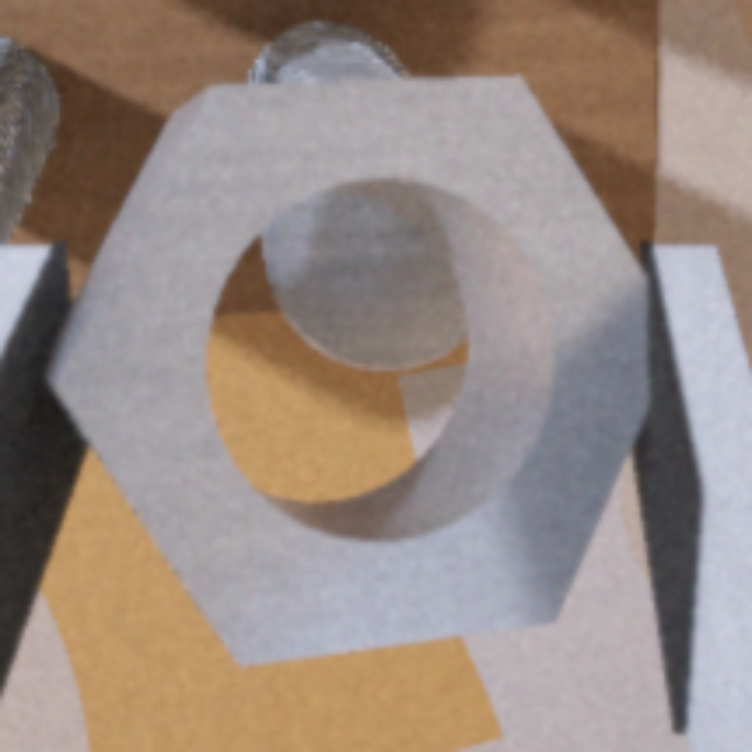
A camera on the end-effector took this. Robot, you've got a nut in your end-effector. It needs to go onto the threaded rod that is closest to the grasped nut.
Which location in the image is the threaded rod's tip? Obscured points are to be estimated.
[390, 255]

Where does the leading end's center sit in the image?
[322, 344]

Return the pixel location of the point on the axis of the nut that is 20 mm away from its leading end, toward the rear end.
[385, 357]

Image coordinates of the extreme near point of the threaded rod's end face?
[357, 147]

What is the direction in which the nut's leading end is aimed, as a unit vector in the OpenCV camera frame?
[-0.30, 0.10, 0.95]

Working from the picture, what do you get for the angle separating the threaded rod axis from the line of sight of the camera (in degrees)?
16°

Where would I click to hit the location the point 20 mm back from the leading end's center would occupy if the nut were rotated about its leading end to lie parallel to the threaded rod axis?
[342, 436]

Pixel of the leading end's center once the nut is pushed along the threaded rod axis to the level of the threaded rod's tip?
[306, 274]

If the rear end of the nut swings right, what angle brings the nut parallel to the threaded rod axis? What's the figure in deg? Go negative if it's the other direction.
-13

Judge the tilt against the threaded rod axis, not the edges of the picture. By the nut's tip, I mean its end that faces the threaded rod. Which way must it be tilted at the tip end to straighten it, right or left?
right

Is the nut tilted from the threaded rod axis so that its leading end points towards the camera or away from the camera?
away

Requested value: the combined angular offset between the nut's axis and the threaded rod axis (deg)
17°
